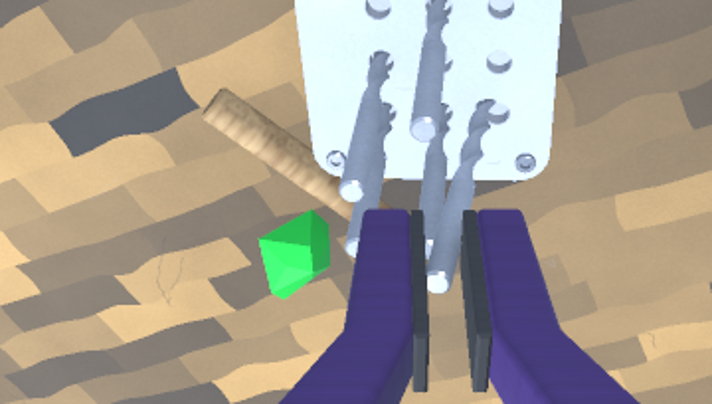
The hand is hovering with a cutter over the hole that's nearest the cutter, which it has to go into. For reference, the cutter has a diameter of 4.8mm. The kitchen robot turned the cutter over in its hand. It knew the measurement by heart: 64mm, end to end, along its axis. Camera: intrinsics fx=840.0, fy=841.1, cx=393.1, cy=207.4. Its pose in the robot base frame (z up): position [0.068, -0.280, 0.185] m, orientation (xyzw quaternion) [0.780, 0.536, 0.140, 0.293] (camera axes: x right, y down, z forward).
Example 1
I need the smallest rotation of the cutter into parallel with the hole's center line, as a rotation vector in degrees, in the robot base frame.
[-5, 6, 0]
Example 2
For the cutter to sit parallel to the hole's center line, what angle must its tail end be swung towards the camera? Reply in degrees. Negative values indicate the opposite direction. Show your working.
Leading end at (485, 103)
50 mm back along its center line: (450, 232)
If it were straight, that would be at (483, 248)
The difference has a component of 13.7 px towards the camera
At about 4.4 px/mm, that's 13.7 / 4.4 = 3.1 mm
Its tail end leans asin(3.1 / 50) = 4° that way, so its leading end points away from the camera
=> -4
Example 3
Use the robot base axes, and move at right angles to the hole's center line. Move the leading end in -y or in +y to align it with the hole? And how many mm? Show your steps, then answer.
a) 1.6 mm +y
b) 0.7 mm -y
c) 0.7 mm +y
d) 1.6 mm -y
Move right ≈ 2.7 mm, along [0.33, 0.94, 0.00]
Move away from the camera ≈ 2.9 mm, along [0.94, -0.33, 0.00]
y: 2.7 × 0.94 + 2.9 × -0.33 = 1.6 mm
=> a
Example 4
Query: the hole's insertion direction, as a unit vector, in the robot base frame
[0.00, 0.00, -1.00]
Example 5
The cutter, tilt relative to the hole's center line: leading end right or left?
Right
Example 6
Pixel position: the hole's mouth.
(497, 113)
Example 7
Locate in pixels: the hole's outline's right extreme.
(509, 113)
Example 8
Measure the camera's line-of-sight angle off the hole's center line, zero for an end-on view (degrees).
31°
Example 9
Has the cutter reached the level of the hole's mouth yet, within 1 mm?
Yes
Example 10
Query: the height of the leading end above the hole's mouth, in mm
0.4 mm
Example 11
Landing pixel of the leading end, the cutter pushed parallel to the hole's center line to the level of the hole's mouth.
(485, 102)
